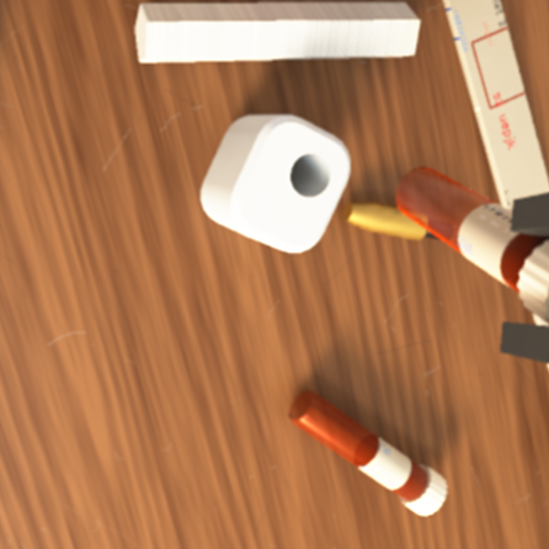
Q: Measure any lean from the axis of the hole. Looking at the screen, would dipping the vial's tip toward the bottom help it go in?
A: Yes
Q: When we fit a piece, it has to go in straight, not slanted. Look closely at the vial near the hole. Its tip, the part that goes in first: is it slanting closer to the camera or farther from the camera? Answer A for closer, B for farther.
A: B
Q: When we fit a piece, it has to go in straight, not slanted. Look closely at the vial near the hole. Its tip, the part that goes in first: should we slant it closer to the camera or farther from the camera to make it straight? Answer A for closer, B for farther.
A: A
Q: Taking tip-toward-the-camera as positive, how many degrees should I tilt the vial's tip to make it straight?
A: 2 degrees
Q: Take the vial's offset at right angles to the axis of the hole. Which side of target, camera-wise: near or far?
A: Far.
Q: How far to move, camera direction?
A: 5.0 mm toward the camera.
